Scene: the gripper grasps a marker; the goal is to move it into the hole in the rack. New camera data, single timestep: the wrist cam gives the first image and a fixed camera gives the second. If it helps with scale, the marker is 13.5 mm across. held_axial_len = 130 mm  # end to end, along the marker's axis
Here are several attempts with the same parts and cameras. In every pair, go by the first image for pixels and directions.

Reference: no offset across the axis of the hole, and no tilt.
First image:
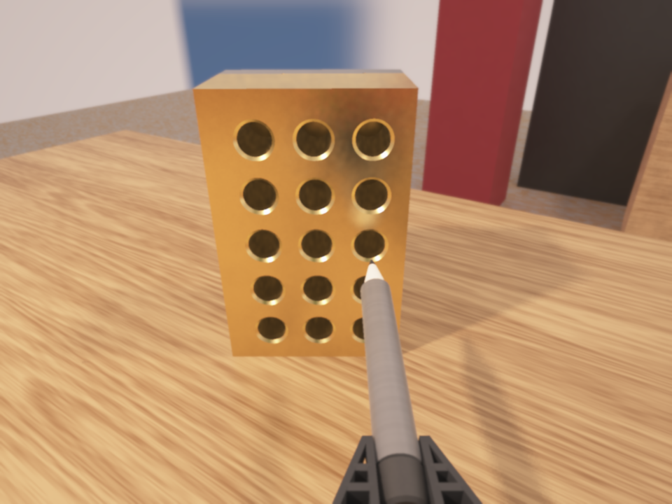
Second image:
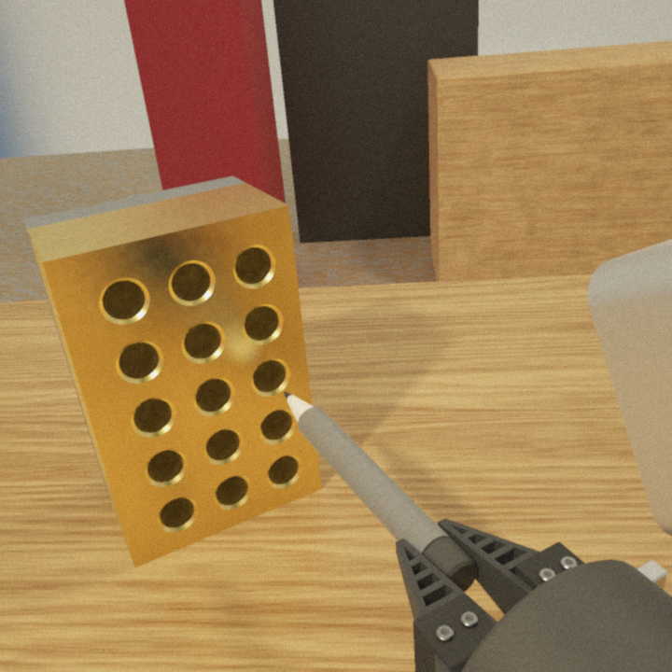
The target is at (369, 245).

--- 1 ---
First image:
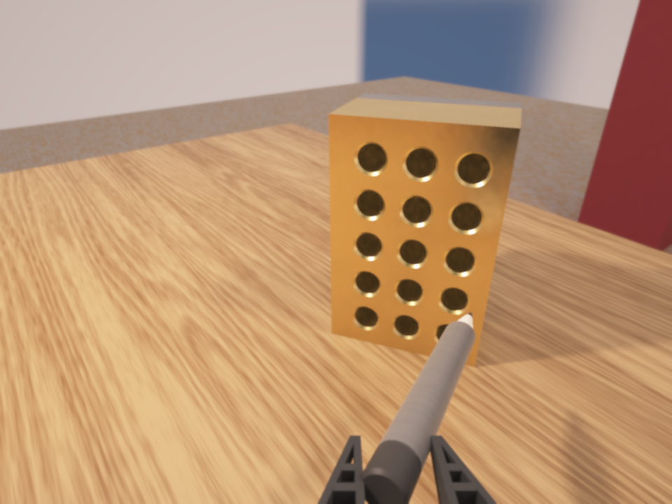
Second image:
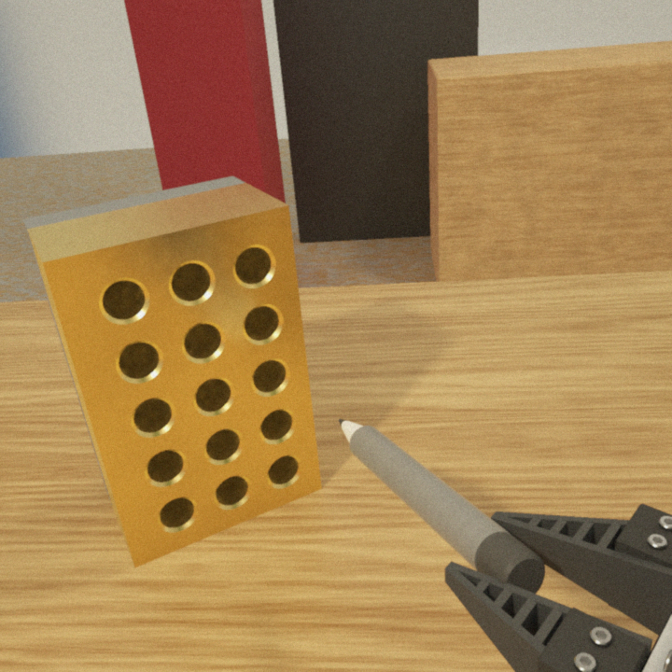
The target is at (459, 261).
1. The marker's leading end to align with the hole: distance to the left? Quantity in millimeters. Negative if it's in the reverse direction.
11.4

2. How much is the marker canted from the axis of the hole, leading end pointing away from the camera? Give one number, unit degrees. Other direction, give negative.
12.6

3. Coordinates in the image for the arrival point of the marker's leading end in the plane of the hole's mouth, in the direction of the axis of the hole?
(478, 267)

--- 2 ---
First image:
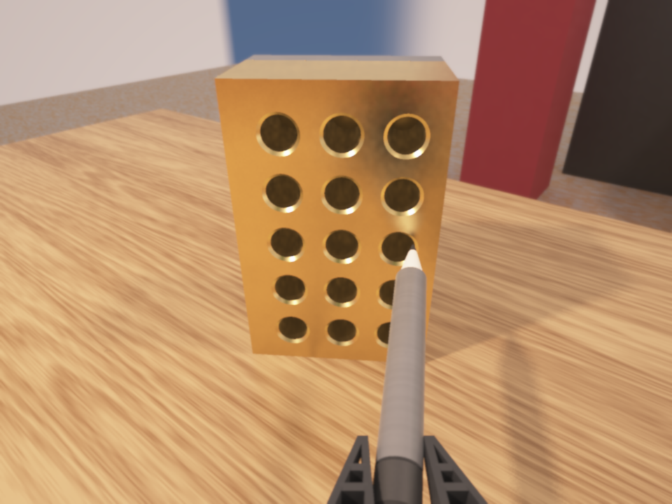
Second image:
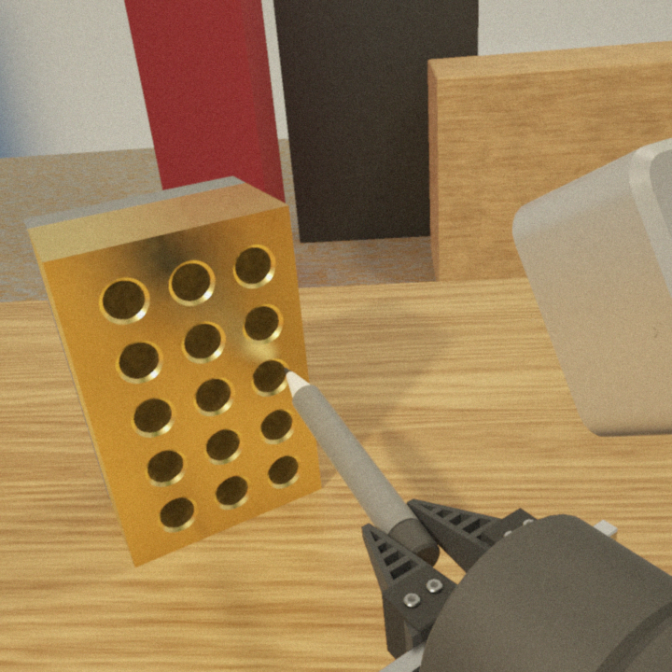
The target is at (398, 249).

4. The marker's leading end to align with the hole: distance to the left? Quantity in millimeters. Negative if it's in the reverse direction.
7.5

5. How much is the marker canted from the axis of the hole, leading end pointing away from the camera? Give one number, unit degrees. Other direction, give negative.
-1.9

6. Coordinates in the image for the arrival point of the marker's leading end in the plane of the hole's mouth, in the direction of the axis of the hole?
(412, 243)

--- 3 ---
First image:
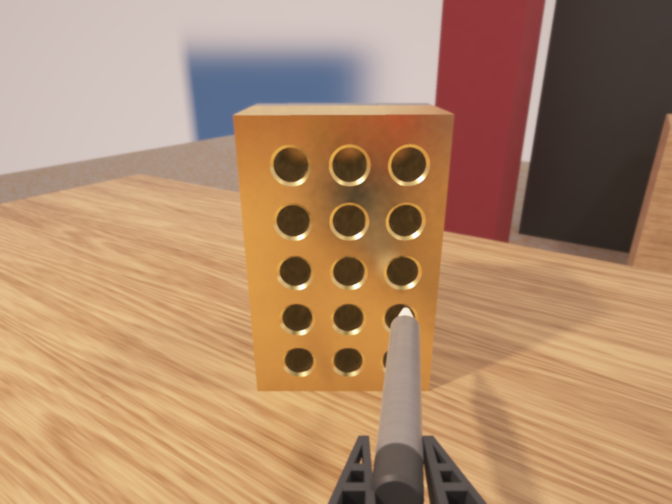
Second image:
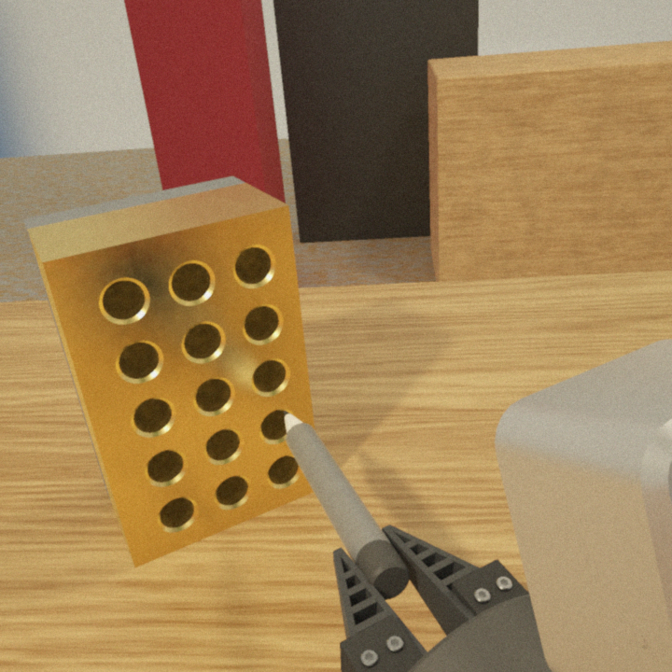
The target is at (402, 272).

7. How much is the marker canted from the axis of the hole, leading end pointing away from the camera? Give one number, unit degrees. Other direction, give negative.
9.9

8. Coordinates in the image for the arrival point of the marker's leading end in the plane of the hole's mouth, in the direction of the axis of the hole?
(403, 298)

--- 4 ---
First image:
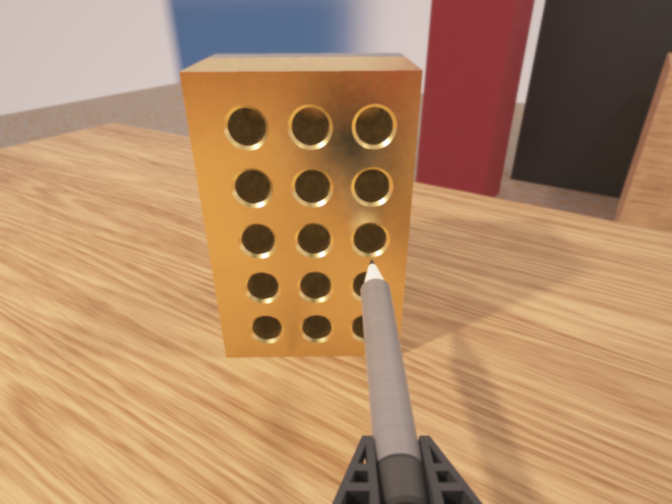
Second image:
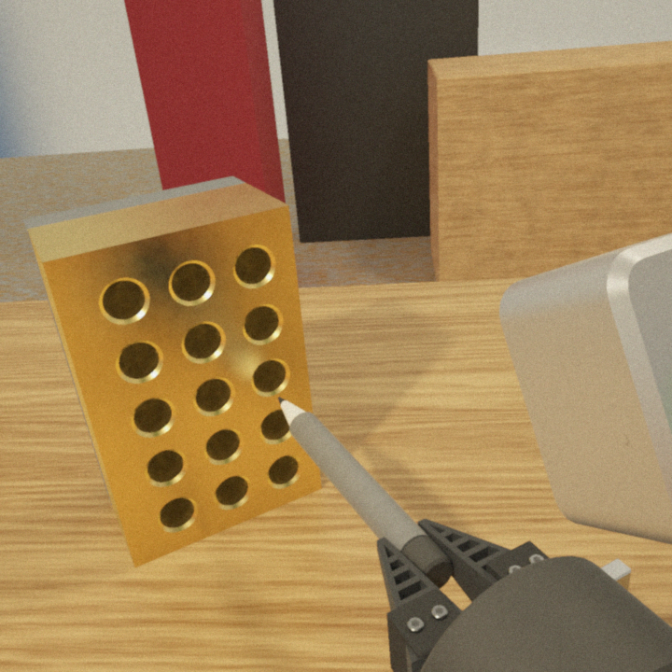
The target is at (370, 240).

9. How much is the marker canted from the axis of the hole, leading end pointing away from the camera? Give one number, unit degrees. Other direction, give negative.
0.9

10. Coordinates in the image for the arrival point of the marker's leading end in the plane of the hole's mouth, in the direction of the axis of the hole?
(370, 255)

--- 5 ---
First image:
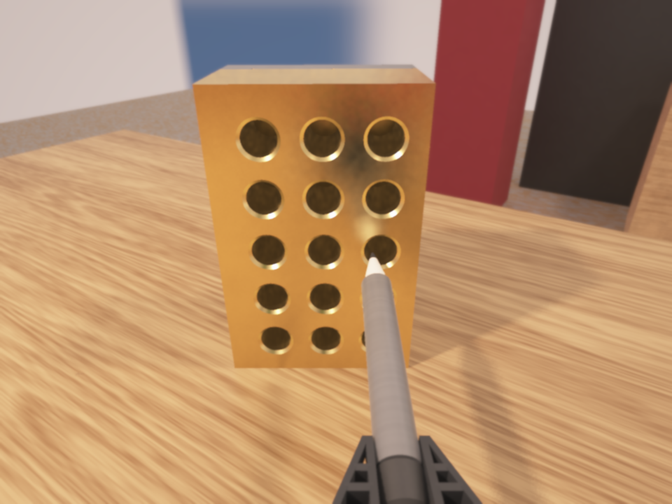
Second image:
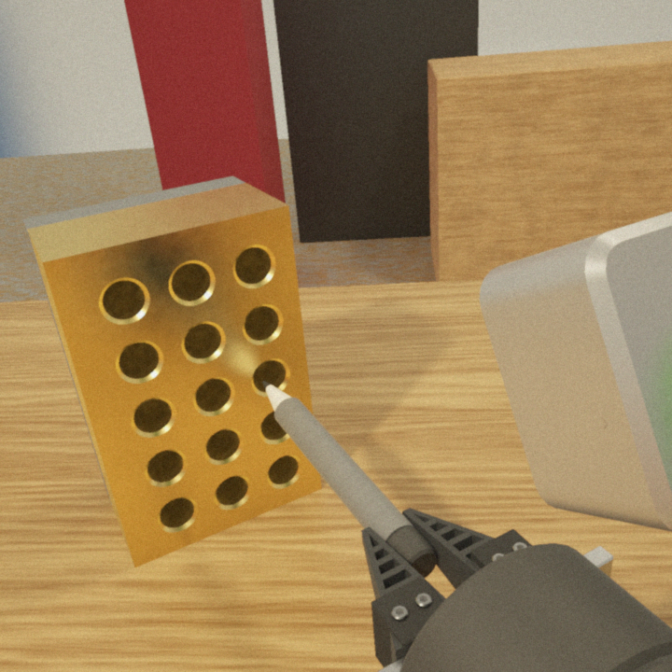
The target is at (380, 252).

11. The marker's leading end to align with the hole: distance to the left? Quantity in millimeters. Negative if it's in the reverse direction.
-4.2

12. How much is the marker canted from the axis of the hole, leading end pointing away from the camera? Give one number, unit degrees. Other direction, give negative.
-2.0

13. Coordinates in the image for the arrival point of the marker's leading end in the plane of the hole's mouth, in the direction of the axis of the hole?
(372, 252)
